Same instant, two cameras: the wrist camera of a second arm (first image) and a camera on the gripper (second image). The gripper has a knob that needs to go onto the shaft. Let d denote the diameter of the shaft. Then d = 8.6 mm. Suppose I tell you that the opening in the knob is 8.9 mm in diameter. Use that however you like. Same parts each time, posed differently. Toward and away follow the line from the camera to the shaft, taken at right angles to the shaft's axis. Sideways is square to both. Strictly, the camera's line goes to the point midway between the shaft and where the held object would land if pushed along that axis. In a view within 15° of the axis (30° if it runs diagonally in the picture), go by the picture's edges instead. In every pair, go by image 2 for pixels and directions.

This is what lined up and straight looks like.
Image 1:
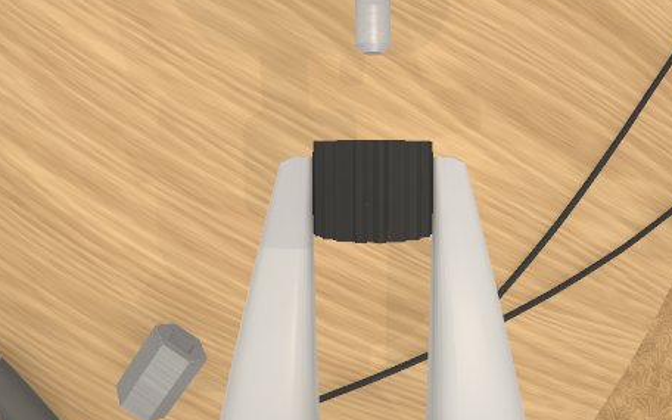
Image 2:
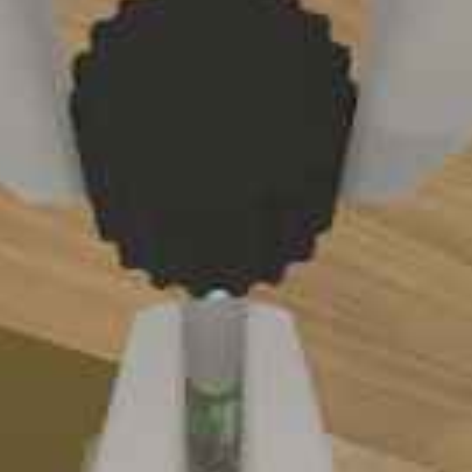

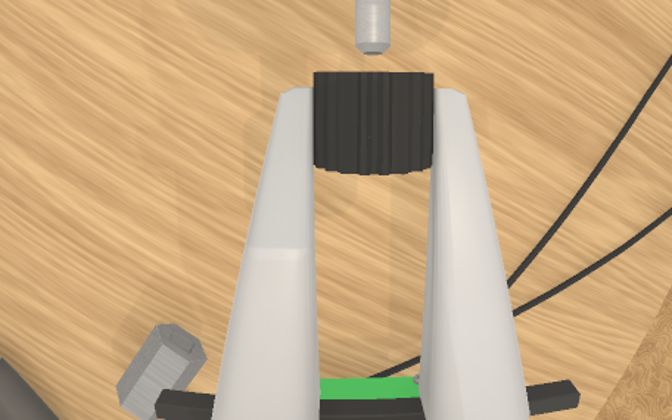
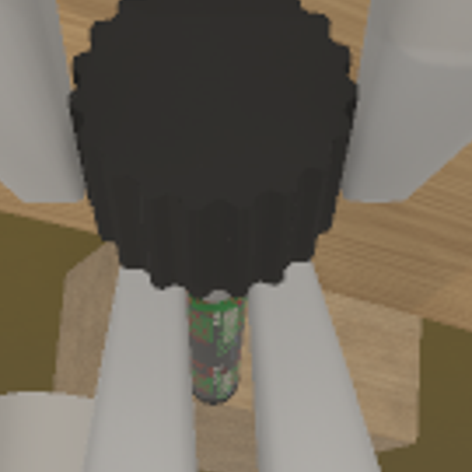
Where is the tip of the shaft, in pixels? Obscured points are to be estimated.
[213, 181]

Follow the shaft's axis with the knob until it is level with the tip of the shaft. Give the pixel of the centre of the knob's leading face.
[213, 200]

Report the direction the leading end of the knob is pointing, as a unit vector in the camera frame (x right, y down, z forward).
[0.00, 0.20, 0.98]

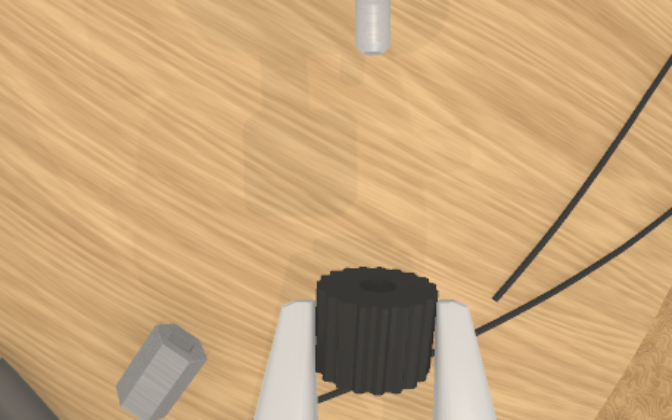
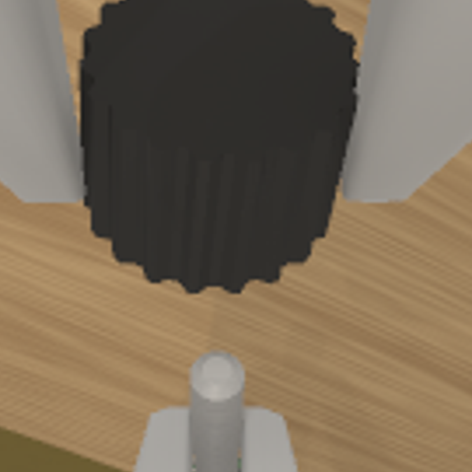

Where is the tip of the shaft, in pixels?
[217, 370]

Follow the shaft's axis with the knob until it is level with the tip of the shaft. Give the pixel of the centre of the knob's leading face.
[209, 391]

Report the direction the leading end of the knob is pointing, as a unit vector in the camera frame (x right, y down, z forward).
[-0.07, 0.39, 0.92]

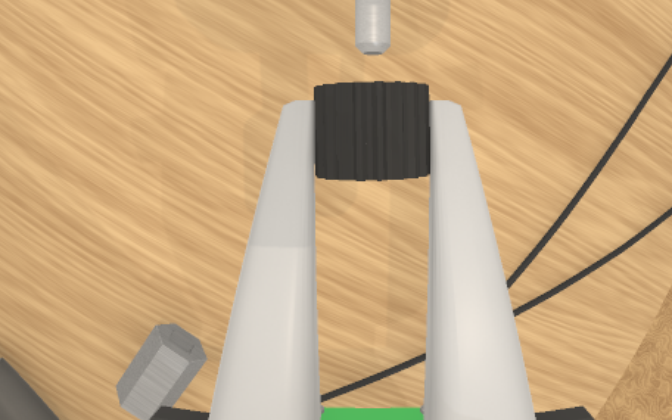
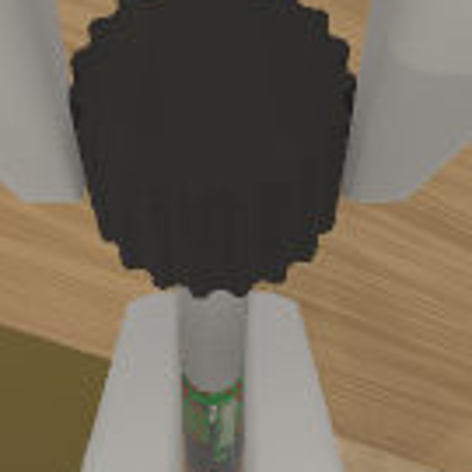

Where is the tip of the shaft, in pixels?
[212, 246]

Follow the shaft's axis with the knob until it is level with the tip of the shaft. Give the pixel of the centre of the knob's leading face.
[215, 217]

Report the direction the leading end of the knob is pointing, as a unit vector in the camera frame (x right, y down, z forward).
[0.01, 0.25, 0.97]

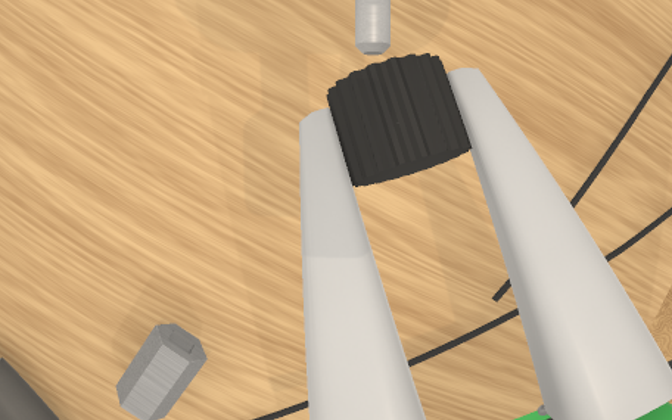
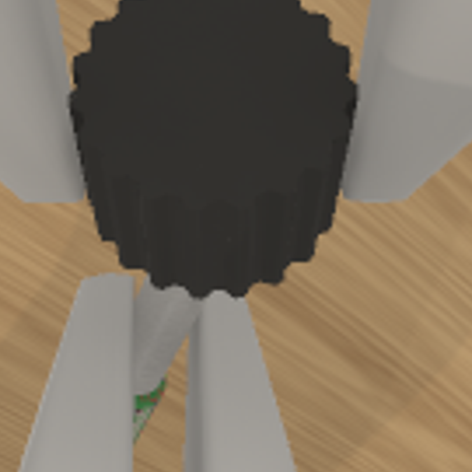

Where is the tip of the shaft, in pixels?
[218, 206]

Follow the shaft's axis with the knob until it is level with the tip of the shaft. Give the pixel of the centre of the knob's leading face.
[197, 218]

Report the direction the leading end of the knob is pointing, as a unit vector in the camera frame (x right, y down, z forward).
[0.00, 0.20, 0.98]
